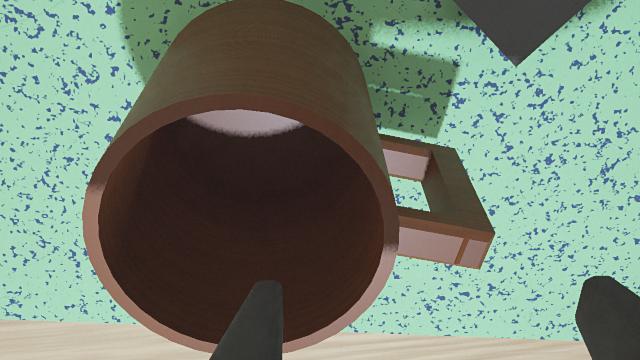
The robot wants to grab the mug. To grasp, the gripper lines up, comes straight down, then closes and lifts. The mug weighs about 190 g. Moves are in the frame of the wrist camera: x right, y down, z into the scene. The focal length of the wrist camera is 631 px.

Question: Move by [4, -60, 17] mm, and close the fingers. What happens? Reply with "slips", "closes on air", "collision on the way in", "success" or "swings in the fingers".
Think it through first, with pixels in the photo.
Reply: Open fingertips: [303, 40] and [566, 38]
Their height above the table: 54 mm
Way in: a finger hits the mug at [288, 108].
Answer: collision on the way in

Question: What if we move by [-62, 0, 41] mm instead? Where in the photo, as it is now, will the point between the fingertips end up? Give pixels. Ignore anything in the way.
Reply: [184, 273]

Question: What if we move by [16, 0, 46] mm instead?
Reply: [457, 270]

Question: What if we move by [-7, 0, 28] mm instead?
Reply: [387, 280]
